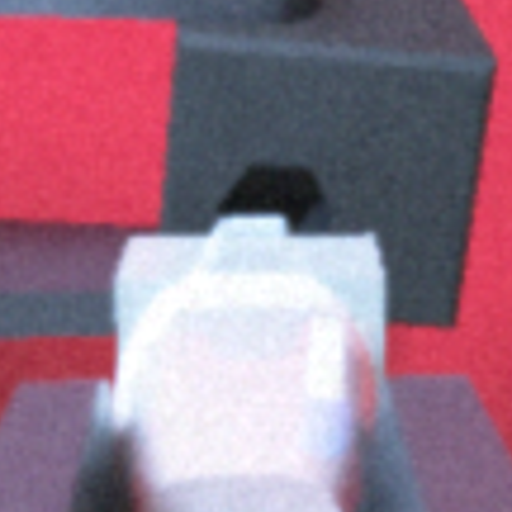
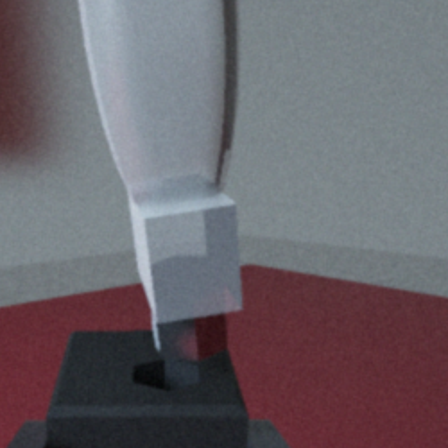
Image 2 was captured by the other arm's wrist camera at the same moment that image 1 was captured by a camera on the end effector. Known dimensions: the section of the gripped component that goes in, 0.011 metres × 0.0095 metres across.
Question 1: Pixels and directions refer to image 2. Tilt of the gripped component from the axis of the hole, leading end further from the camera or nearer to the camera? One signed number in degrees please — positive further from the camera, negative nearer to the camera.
2.7
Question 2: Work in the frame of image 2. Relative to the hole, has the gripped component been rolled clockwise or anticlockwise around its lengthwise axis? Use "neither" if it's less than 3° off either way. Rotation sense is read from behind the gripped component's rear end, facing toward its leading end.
Anticlockwise
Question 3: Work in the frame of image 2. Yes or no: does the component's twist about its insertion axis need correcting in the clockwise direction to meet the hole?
Yes
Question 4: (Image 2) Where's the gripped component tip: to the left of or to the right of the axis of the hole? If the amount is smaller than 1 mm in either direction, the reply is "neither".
Right
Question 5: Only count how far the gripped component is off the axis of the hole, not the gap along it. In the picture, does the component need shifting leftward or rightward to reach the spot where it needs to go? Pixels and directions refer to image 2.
It needs shifting leftward.
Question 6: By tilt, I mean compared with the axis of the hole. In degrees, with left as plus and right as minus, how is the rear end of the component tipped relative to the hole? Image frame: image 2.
+6.6°
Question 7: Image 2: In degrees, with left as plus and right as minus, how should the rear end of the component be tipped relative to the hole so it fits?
-6.6°
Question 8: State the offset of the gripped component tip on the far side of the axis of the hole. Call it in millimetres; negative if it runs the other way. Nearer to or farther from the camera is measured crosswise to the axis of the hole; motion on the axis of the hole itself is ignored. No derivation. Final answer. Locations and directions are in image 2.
-1.7
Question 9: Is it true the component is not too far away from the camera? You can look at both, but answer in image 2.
Yes
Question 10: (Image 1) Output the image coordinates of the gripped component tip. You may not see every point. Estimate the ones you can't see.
[253, 268]
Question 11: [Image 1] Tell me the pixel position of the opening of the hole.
[275, 214]
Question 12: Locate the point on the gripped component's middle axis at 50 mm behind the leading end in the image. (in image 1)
[244, 488]
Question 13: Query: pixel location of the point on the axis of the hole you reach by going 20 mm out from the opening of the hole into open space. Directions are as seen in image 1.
[283, 300]
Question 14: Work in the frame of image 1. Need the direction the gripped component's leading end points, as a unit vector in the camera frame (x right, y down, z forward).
[0.04, -0.24, 0.97]
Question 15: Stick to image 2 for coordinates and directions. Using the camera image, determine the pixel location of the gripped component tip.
[190, 345]
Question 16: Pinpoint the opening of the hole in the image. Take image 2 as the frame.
[165, 373]
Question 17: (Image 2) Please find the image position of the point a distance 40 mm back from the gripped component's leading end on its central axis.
[158, 28]
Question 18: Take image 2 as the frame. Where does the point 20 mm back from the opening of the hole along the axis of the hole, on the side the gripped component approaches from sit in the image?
[166, 239]
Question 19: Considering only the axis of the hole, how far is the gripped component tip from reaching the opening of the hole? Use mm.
5.2 mm
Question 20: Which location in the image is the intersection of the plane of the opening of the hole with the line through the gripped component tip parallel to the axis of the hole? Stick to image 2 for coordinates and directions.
[190, 379]
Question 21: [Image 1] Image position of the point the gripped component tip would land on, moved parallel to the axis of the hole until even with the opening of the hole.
[252, 246]
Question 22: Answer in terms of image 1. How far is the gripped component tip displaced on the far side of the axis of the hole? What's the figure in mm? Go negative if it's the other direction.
3.1
